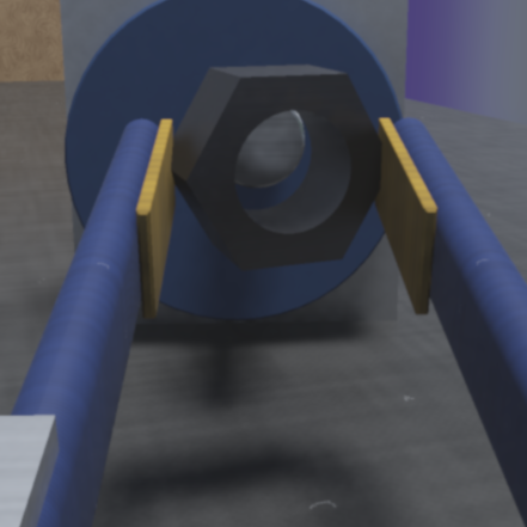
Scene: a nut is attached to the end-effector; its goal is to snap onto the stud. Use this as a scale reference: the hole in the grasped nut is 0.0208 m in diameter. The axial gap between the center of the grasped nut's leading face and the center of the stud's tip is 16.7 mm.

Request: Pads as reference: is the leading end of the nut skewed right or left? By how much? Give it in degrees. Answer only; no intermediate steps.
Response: 19.0° left
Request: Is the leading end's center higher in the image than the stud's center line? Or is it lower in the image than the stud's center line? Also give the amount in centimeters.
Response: 0.0 cm
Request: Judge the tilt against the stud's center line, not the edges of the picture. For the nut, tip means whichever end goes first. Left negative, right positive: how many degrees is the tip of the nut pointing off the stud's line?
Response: -19.0°
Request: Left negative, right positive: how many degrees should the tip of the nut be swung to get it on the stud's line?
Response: 19.0°
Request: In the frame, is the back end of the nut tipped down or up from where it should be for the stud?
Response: down
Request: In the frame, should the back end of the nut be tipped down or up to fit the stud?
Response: up
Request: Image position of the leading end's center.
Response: (259,154)
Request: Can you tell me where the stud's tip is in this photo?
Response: (257,141)
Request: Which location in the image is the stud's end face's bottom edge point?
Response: (257,185)
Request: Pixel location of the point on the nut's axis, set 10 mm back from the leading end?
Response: (278,165)
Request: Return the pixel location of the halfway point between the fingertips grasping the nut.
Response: (275,162)
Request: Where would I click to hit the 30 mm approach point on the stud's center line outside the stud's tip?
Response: (260,167)
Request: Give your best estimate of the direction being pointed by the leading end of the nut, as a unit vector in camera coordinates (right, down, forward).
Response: [-0.36, -0.25, 0.90]
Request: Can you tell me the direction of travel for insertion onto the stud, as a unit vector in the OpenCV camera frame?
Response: [-0.03, -0.24, 0.97]
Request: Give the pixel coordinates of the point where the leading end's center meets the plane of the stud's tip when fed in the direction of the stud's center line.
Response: (257,141)
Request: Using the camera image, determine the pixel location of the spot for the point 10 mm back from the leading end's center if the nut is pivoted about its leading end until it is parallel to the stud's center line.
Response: (260,164)
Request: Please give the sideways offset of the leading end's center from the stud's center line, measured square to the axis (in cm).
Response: 0.0
